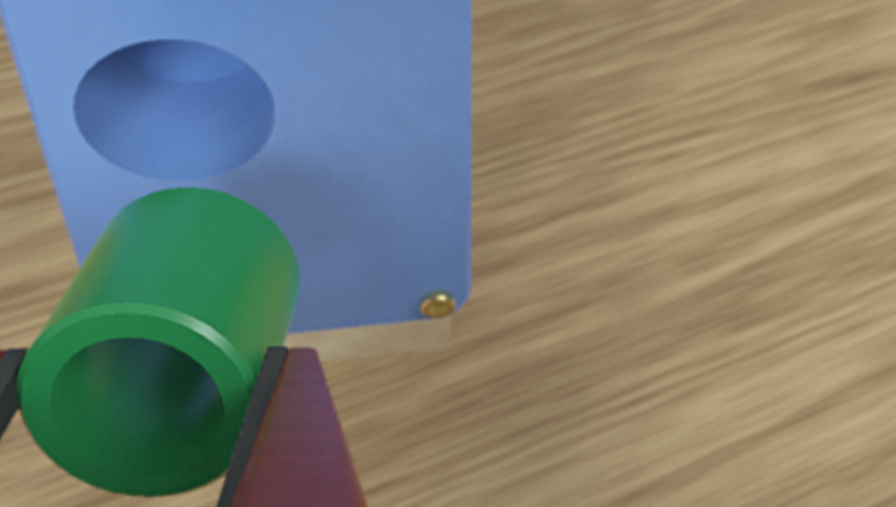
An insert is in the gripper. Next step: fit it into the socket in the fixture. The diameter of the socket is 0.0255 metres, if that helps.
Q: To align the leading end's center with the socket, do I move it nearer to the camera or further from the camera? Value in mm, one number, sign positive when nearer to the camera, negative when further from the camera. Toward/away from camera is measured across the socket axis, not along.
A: +3
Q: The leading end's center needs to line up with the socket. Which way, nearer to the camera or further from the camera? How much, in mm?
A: 3 mm nearer
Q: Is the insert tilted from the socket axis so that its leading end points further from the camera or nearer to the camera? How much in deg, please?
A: 16.7 degrees further
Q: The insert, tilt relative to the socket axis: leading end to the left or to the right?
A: right
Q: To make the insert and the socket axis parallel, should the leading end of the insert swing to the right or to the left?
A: left
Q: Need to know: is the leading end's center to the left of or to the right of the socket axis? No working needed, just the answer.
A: right
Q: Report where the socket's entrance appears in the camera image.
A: [176, 113]
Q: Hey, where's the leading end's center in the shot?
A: [197, 276]
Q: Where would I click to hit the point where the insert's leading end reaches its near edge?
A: [212, 189]
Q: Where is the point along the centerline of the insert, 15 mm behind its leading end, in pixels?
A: [164, 349]
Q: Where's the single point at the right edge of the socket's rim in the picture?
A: [274, 120]
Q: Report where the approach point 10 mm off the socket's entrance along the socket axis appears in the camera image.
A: [171, 166]
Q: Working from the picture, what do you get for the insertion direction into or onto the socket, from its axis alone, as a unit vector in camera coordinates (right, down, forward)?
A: [-0.18, -0.66, 0.73]
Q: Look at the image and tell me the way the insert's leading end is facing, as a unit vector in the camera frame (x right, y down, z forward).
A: [-0.06, -0.39, 0.92]
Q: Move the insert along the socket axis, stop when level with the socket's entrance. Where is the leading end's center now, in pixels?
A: [208, 130]
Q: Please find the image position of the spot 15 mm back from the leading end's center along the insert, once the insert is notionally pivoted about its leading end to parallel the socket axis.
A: [190, 380]
